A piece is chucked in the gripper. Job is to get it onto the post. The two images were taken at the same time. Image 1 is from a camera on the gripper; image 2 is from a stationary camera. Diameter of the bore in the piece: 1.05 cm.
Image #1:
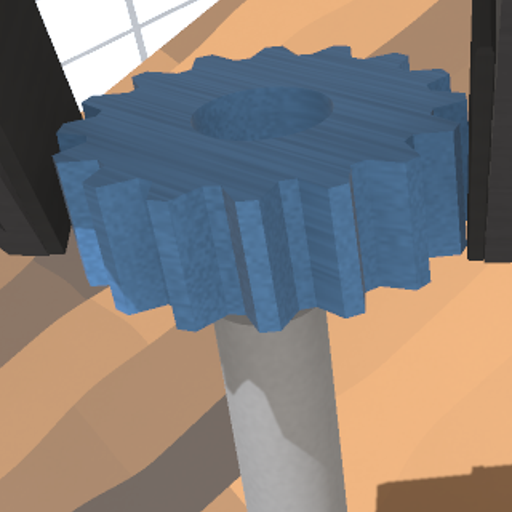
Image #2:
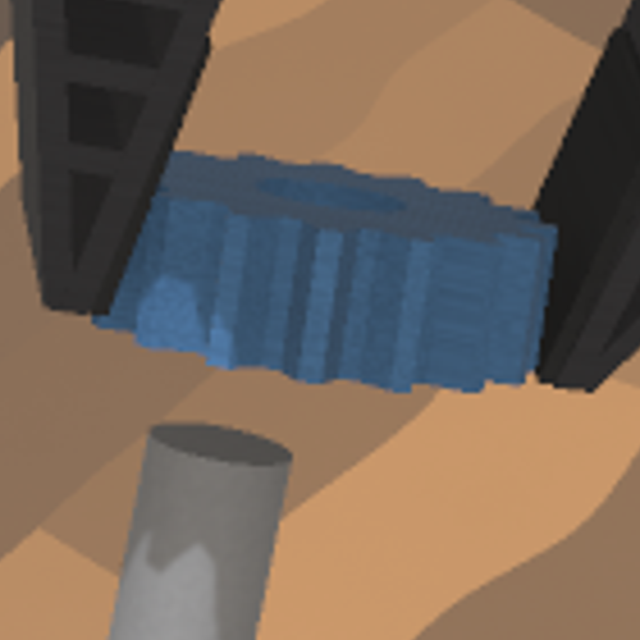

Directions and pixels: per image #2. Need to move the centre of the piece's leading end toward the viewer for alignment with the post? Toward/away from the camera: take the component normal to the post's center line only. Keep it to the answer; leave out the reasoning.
No
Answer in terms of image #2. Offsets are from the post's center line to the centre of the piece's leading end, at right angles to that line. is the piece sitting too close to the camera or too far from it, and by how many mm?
too close to the camera, 3.8 mm
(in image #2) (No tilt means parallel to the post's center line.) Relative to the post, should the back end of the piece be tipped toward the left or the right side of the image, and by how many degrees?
Toward the right side, 3 degrees
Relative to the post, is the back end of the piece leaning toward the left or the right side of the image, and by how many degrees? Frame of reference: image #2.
Toward the left side, 3 degrees
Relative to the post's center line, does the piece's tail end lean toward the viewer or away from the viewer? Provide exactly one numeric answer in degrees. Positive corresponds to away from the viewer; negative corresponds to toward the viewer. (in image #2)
1
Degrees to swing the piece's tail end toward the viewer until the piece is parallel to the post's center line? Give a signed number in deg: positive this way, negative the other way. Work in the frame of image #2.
1
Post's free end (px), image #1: (267, 293)
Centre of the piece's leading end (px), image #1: (281, 230)
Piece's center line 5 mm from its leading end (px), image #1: (272, 172)
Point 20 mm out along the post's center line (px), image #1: (235, 73)
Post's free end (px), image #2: (220, 443)
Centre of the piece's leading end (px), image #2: (309, 338)
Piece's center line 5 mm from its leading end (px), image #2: (320, 265)
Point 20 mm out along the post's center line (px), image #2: (277, 157)
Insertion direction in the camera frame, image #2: [-0.21, 0.96, 0.16]
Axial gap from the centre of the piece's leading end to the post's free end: 9.1 mm
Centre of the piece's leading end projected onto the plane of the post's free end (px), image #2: (283, 469)
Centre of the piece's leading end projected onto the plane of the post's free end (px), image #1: (294, 326)
